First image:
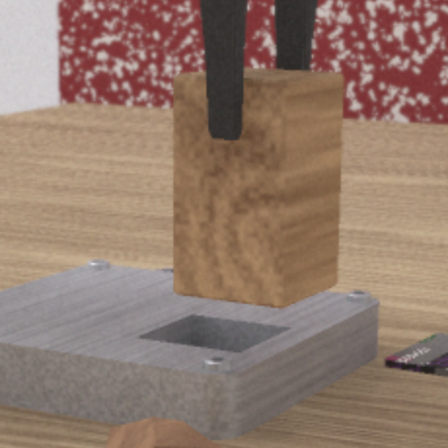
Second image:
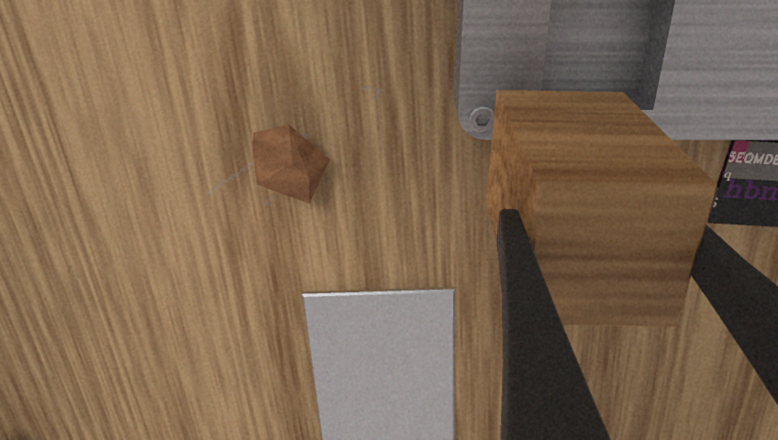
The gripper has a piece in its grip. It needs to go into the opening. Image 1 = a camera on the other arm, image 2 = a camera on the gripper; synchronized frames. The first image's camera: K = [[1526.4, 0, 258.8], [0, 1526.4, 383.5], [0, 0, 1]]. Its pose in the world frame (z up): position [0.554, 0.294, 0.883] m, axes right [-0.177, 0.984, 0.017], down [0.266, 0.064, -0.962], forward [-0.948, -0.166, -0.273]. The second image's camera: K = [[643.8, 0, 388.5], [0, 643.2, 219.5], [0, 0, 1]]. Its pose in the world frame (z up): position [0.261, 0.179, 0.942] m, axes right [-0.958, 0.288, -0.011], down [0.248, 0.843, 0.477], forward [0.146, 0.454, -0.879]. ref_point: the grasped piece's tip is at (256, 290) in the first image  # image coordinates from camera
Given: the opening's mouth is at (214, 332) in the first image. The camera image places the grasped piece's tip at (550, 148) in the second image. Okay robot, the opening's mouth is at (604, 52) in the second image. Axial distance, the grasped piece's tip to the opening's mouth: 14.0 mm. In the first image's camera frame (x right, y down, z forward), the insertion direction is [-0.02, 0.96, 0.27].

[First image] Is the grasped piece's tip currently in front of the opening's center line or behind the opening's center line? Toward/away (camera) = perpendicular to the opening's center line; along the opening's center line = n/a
In front
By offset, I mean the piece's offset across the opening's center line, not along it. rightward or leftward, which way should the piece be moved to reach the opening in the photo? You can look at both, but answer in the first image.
leftward
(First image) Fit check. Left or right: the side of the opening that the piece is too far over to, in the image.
Right
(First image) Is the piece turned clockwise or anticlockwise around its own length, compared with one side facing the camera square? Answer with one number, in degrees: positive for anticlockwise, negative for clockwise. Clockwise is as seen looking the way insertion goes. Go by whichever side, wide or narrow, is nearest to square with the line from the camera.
-28
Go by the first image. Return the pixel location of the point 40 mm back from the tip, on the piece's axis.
(259, 98)
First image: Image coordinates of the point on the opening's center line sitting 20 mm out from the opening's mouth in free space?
(215, 245)
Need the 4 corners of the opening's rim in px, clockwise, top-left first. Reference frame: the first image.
(134, 337), (192, 314), (292, 327), (239, 352)
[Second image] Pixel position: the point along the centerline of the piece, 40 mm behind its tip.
(603, 244)
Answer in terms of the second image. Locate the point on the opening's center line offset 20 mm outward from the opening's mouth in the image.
(634, 78)
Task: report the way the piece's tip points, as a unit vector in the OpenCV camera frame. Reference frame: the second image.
[0.01, -0.48, 0.88]
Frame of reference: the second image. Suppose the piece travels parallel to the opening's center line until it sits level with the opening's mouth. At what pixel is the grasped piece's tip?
(537, 125)
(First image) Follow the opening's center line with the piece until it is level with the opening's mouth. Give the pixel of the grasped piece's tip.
(255, 354)
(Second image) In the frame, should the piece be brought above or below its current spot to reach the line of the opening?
Above
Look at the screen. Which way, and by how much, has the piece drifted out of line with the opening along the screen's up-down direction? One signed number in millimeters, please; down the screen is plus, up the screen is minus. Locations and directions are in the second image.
+16.9 mm
